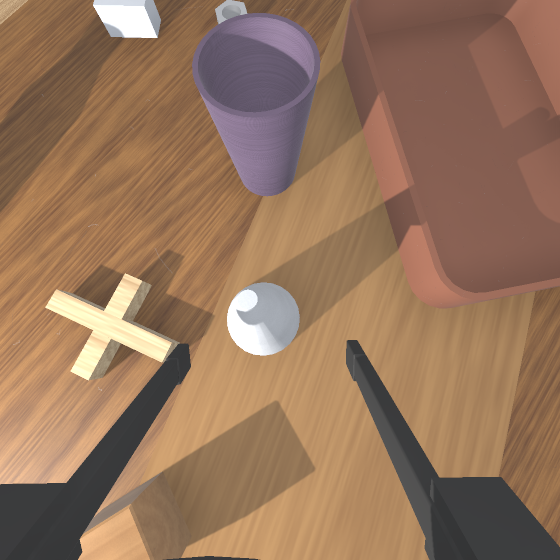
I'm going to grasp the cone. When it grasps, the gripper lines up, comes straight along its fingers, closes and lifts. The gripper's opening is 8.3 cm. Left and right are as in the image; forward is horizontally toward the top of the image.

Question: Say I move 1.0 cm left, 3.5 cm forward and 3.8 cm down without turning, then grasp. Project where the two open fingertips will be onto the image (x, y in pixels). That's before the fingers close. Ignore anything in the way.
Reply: [197, 300] and [318, 297]

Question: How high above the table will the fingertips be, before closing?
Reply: 5.9 cm

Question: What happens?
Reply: It's held firmly, and lifts cleanly.
